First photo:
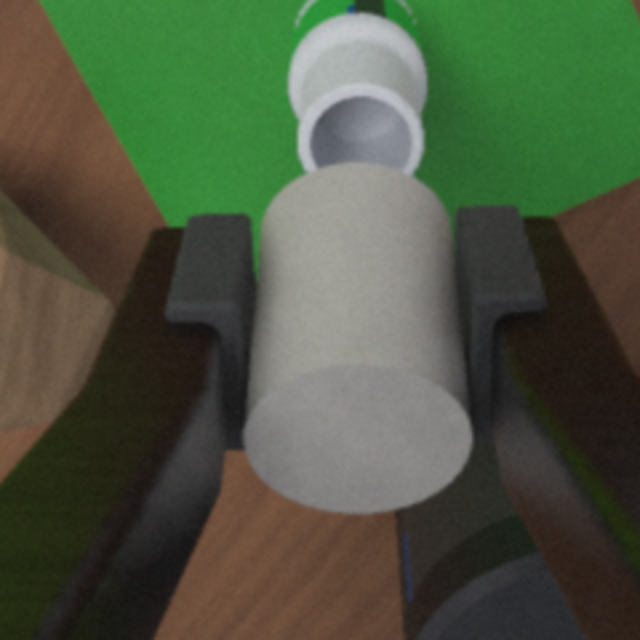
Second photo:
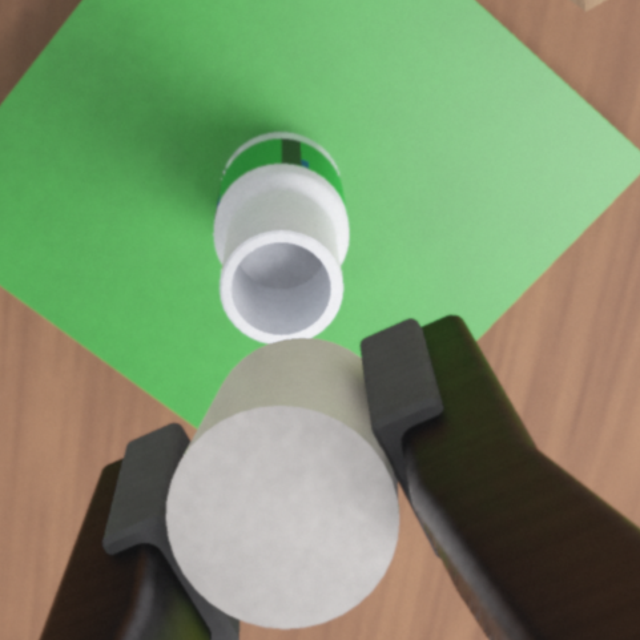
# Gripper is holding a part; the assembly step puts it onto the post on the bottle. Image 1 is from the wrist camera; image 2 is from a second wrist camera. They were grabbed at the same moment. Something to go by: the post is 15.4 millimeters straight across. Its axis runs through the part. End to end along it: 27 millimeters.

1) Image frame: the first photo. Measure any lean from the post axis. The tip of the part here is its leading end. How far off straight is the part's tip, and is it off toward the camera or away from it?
13°, toward the camera
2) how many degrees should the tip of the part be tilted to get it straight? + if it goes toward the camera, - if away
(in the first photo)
-13°
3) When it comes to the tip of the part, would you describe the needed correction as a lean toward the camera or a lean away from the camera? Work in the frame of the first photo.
Away
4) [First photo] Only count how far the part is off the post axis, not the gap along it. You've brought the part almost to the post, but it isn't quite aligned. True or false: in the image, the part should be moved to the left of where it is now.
False
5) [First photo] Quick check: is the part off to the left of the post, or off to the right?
It's off to the left.
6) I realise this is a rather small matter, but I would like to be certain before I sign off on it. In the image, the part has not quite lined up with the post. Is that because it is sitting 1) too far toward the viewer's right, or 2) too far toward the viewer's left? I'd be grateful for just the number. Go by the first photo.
2
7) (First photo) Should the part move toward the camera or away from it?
away
